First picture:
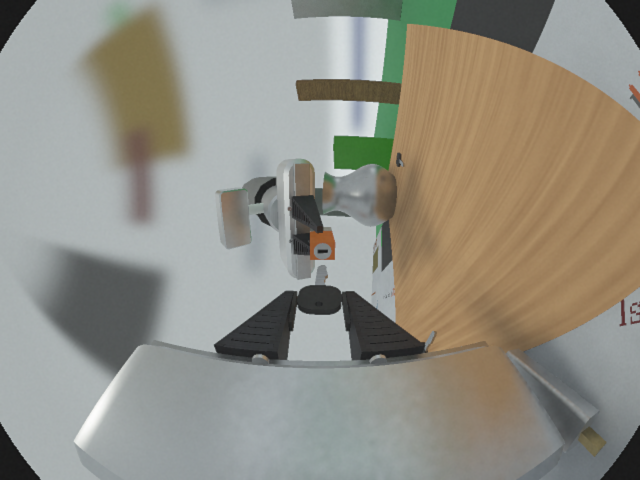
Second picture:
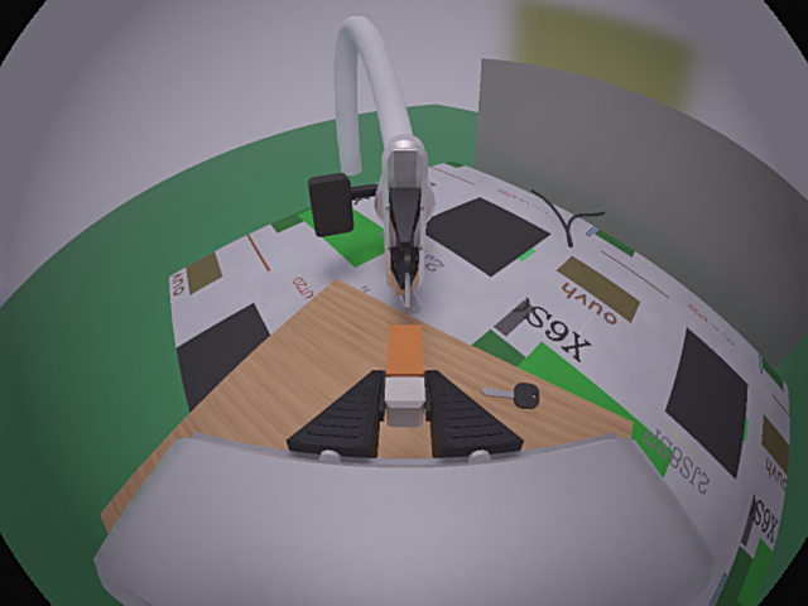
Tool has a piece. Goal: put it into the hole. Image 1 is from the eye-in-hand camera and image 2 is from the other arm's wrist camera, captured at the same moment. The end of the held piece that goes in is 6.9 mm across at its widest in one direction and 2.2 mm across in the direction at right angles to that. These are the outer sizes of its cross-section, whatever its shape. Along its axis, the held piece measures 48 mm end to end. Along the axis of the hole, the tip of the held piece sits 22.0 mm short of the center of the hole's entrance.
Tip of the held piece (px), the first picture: [323, 266]
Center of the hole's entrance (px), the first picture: [322, 251]
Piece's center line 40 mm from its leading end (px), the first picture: [319, 302]
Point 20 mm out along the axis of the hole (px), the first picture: [324, 263]
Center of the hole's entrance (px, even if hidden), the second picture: [404, 340]
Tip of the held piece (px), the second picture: [407, 308]
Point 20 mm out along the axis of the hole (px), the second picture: [404, 312]
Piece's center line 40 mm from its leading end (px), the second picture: [407, 263]
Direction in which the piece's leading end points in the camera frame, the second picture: [0.00, 0.68, -0.73]
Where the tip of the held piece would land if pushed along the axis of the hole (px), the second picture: [407, 339]
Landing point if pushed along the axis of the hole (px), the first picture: [321, 253]
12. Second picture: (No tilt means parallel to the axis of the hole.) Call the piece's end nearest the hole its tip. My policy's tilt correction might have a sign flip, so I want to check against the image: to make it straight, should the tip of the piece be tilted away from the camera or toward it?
The tip should be tilted toward the camera.
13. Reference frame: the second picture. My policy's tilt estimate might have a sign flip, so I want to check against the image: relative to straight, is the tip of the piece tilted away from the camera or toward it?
The tip is tilted away from the camera.
